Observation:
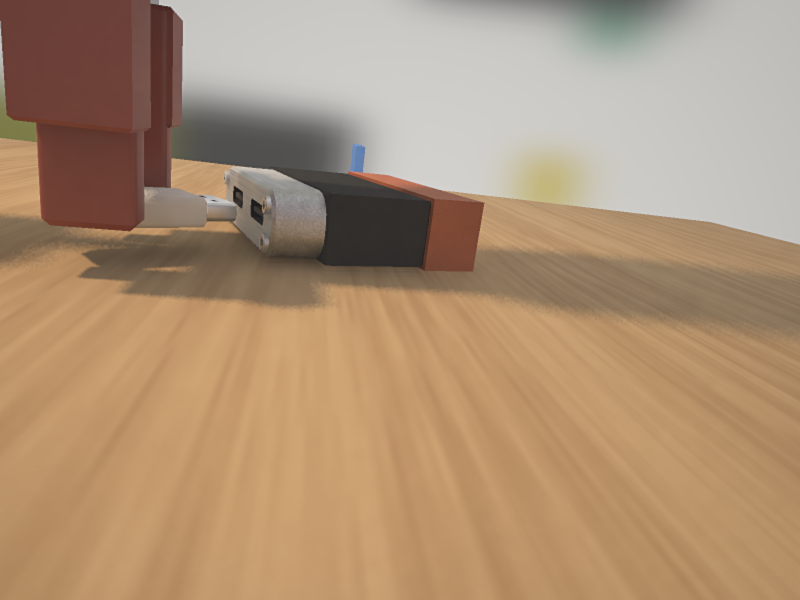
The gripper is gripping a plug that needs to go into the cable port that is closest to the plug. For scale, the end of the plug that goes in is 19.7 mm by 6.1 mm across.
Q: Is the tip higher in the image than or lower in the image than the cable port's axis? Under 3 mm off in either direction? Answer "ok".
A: ok
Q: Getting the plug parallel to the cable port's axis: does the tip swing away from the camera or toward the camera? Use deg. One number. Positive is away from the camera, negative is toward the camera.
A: -18
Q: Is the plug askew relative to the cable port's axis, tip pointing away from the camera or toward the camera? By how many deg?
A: away, 18 degrees
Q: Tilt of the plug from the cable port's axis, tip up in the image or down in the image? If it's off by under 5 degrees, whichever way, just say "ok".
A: ok
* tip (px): (222, 207)
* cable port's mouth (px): (256, 211)
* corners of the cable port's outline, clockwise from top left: (251, 197), (264, 206), (262, 226), (250, 215)
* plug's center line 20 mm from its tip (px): (164, 206)
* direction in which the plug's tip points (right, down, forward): [0.71, -0.10, 0.69]
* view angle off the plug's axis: 62 degrees
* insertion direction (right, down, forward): [0.89, -0.01, 0.45]
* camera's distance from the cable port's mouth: 21.2 cm
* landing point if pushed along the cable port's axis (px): (256, 209)
